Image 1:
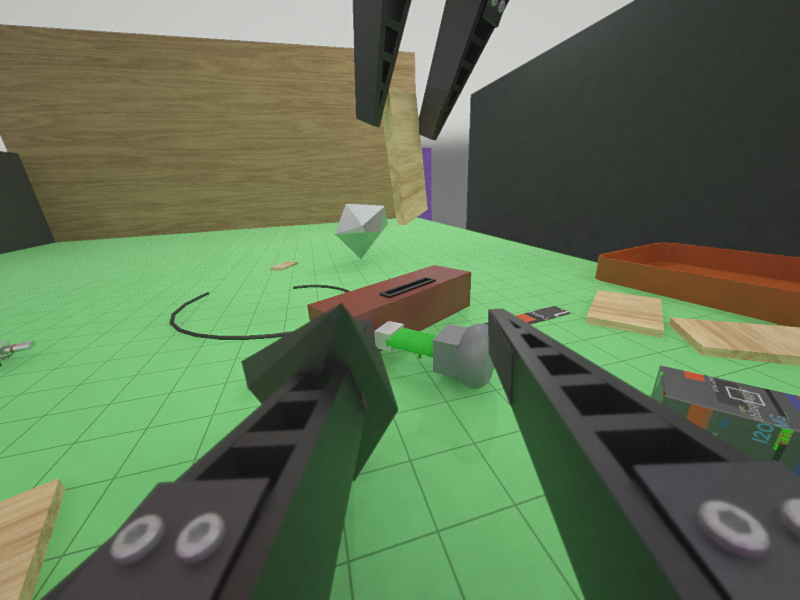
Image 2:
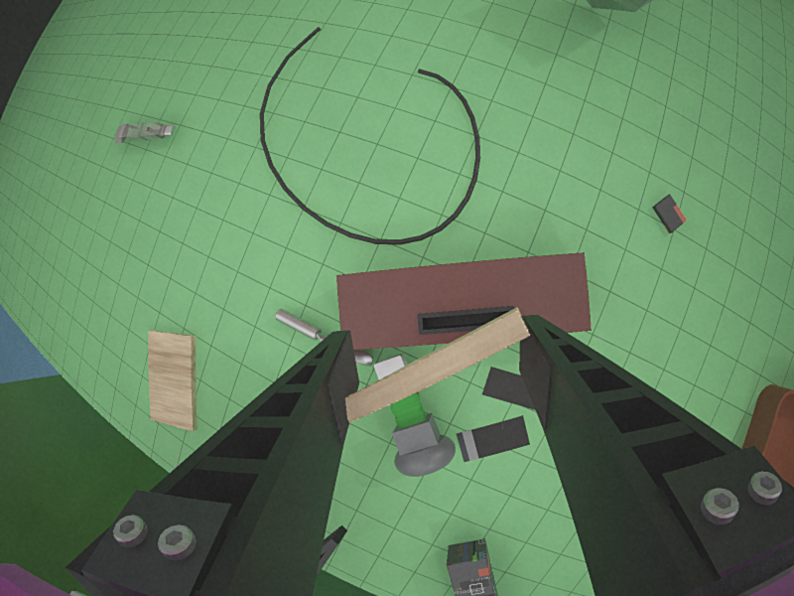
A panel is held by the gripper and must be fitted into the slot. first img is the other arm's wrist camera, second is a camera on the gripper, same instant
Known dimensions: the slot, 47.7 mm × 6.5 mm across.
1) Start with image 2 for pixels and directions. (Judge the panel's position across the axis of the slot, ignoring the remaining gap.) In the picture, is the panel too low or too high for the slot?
It's too low in the picture.

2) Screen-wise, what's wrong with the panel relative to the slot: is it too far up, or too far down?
It's too far down on the screen.
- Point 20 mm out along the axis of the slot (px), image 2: [467, 321]
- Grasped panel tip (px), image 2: [468, 341]
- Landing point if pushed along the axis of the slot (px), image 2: [467, 332]

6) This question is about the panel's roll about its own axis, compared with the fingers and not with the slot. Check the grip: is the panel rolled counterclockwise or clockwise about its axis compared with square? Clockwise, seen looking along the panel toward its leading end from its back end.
Counterclockwise
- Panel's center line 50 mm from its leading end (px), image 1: [404, 137]
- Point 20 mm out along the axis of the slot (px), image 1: [408, 260]

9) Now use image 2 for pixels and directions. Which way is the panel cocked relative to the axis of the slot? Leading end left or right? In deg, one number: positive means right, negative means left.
8

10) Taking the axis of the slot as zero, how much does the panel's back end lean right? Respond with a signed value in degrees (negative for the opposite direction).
-8
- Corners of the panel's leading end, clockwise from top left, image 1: [397, 225], [420, 210], [427, 209], [406, 224]

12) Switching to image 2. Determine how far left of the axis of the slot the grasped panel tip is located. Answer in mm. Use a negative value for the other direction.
-1

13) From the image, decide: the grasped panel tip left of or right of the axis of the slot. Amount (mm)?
Right, 1 mm
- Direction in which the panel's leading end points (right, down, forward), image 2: [0.29, 0.00, 0.96]
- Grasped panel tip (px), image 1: [413, 216]
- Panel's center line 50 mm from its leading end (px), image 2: [447, 357]

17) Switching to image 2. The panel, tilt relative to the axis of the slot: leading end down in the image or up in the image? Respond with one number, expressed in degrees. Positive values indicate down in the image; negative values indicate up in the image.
0

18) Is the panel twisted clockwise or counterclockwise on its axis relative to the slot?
Counterclockwise

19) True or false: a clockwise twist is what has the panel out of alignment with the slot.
False
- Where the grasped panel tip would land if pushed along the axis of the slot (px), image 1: [415, 287]
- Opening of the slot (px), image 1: [409, 285]
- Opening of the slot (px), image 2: [466, 320]

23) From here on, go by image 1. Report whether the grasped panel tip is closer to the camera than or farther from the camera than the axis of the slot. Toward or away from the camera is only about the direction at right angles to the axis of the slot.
Closer

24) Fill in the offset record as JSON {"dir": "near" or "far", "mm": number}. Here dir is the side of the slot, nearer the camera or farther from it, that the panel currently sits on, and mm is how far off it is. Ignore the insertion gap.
{"dir": "near", "mm": 5}
